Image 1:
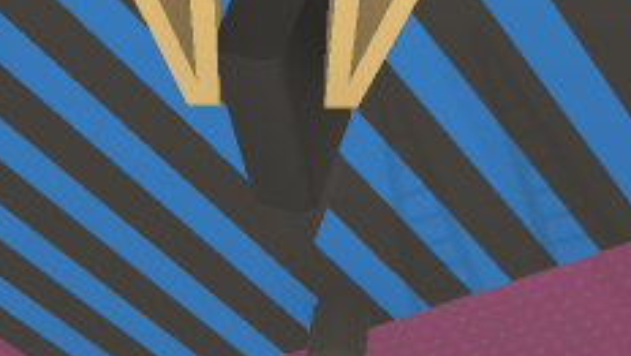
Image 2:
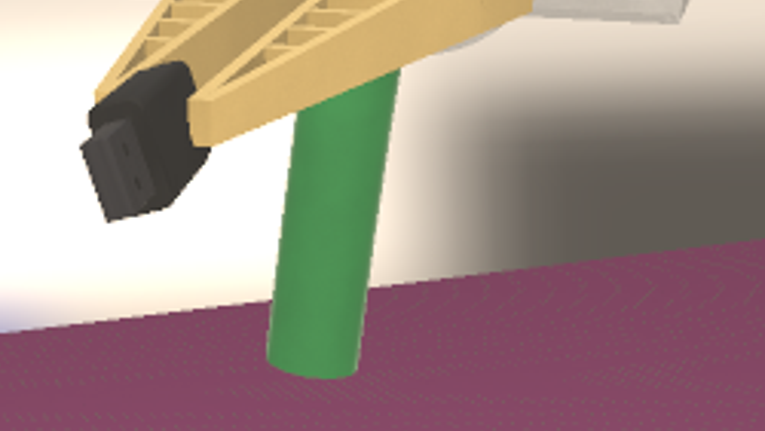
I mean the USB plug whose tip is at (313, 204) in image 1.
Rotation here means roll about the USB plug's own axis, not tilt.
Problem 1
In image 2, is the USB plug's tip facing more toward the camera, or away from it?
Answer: toward
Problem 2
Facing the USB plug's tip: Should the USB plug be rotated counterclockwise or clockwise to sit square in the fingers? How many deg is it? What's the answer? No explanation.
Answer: clockwise, 18.5°
